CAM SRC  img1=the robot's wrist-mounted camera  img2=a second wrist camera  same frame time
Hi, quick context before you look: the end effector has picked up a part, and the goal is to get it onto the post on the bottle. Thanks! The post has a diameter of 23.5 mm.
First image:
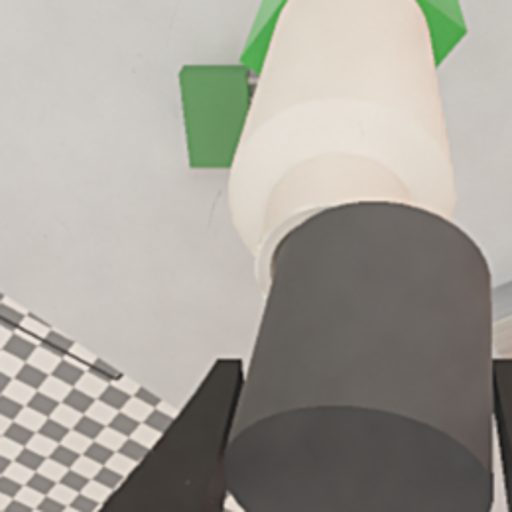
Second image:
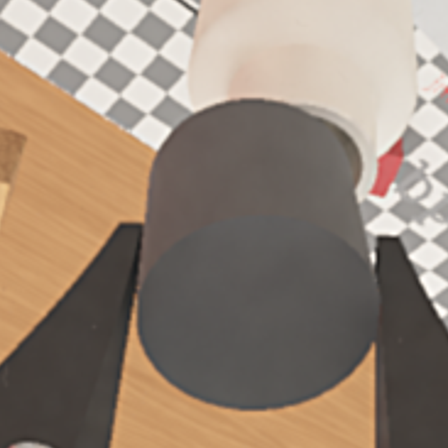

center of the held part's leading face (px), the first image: (383, 280)
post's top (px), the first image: (337, 273)
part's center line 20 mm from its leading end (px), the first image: (367, 402)
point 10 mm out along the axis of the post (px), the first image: (334, 317)
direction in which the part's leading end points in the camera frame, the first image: [0.10, -0.61, 0.79]
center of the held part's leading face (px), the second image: (251, 189)
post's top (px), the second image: (298, 166)
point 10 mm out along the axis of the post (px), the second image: (295, 211)
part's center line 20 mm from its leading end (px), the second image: (256, 267)
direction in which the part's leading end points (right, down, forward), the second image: [-0.11, -0.55, 0.83]
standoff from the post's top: 3.9 mm
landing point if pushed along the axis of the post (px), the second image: (253, 172)
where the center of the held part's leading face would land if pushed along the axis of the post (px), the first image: (383, 264)
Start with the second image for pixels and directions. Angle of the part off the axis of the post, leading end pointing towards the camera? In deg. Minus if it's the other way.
-10
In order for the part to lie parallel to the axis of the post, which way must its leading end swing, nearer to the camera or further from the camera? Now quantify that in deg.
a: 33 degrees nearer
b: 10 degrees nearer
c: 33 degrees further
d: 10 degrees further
b
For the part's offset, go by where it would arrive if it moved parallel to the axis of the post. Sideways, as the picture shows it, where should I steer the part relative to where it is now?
Further right
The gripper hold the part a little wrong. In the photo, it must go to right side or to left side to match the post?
Right side
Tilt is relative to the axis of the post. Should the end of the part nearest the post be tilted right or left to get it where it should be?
right
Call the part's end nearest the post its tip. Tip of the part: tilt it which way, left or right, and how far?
5° to the right
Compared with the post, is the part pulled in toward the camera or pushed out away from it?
Pushed out
